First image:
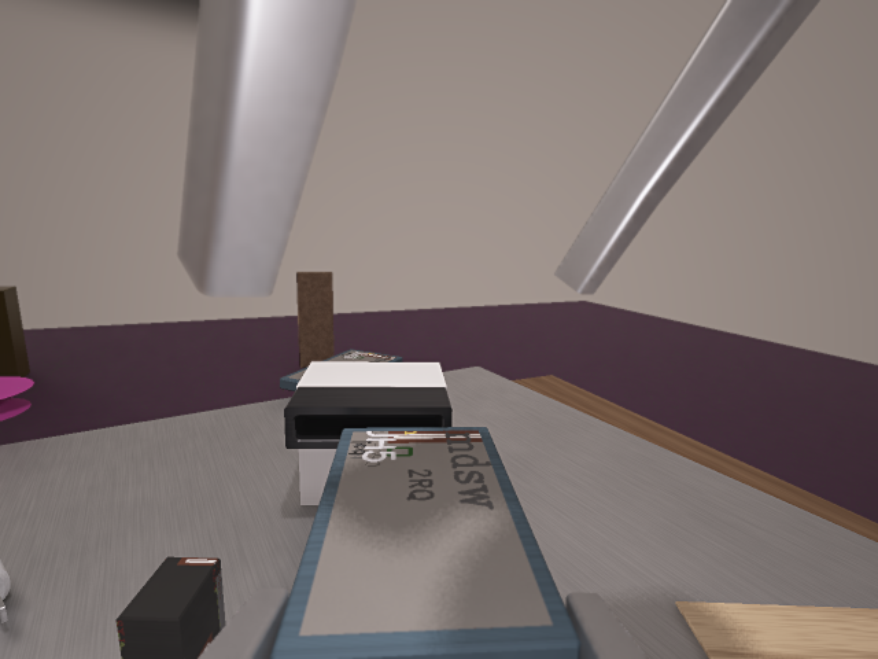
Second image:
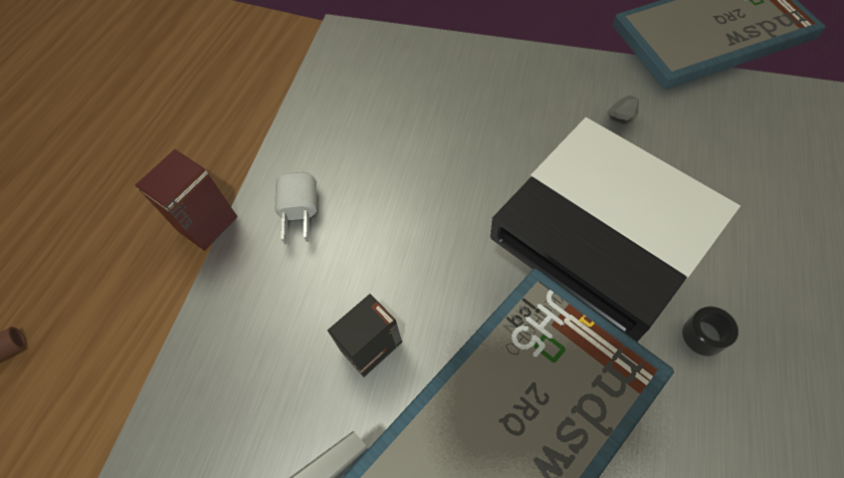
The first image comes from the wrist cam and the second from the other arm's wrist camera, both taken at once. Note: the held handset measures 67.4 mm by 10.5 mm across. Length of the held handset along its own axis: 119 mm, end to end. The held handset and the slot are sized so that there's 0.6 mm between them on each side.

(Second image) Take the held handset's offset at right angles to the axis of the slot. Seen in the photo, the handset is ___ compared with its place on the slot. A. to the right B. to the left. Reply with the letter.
A
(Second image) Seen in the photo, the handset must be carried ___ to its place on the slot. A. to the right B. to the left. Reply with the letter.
B
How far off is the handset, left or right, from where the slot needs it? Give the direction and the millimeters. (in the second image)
21.9 mm right
